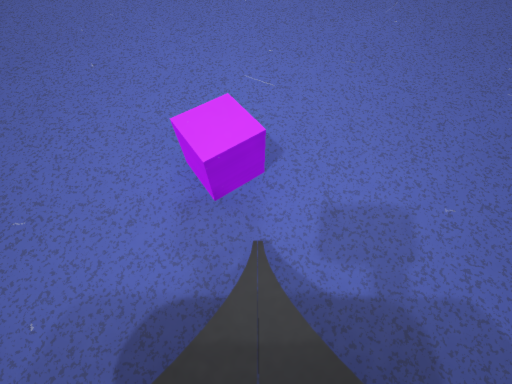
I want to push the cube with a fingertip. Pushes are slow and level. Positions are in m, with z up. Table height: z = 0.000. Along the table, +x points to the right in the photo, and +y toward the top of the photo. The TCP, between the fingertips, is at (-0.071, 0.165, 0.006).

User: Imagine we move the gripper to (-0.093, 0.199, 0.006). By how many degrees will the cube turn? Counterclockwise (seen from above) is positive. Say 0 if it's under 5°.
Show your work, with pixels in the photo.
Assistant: The push goes from (257, 243) to (216, 182).
In the photo, it goes mostly up.
The center of mass is at (221, 147). Projected to the push's height, it's at (223, 161).
The push's line passes left of the center of mass.
Pushing up, left of the center of mass, turns it clockwise.
Answer: -11
